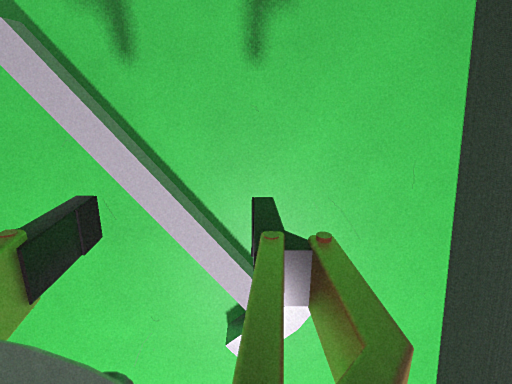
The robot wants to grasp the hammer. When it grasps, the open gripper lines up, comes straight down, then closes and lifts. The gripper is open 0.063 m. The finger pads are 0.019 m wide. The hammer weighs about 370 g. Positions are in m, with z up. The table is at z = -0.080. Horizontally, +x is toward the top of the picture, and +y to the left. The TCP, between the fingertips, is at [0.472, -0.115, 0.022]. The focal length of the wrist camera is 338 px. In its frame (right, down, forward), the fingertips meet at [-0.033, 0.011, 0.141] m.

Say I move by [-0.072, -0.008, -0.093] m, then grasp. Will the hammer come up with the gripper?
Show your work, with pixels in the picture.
Open fingertips: [179, 259] and [264, 259]
Their height above the table: 0.008 m
Way in: clear.
The fingers overlap it by 0.009 m from their tips.
Width at the pads: 0.042 m
Once gripped, the pads press on it head-on.
Weight: about 370 g
Center of mass: [254, 300], 0.043 m horizontally from the middle of where it's gripped
The pads can hold that.
Answer: Yes
